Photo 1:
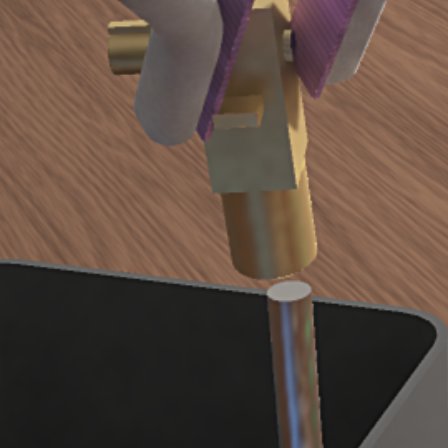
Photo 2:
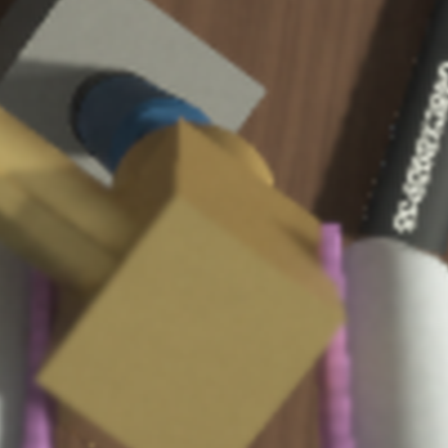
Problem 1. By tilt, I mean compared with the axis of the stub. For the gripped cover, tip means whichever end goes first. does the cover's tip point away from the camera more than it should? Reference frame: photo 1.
yes

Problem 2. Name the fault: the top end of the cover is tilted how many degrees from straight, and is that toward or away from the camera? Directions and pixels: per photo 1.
7 degrees toward the camera

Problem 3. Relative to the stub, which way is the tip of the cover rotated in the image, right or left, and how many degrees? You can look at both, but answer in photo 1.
Right, 4 degrees

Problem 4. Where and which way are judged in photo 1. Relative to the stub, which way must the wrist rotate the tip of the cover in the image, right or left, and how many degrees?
Left, 4 degrees

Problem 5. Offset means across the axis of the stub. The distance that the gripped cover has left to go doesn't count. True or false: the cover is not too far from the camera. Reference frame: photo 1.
True

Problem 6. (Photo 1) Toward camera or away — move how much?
1.2 mm away from the camera.

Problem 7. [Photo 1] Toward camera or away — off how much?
1.2 mm toward the camera.

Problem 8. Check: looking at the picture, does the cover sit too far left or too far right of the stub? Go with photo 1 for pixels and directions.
Too far left
